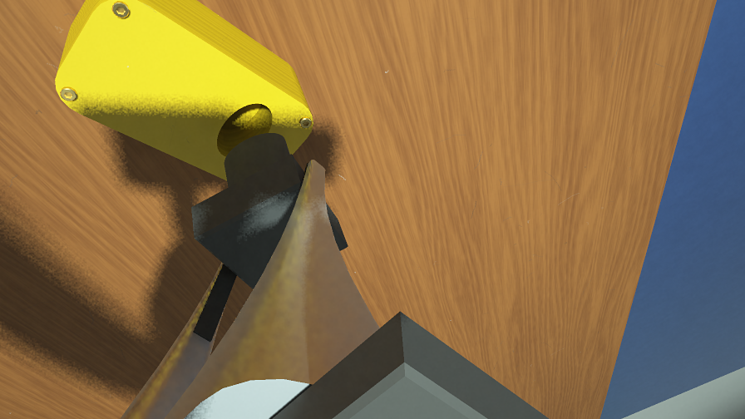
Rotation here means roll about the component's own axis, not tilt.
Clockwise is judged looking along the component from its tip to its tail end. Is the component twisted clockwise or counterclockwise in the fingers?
Counterclockwise
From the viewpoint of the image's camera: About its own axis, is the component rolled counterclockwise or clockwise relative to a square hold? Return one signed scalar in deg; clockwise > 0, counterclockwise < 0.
+23.6
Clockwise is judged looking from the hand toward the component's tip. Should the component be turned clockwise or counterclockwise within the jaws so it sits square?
Counterclockwise
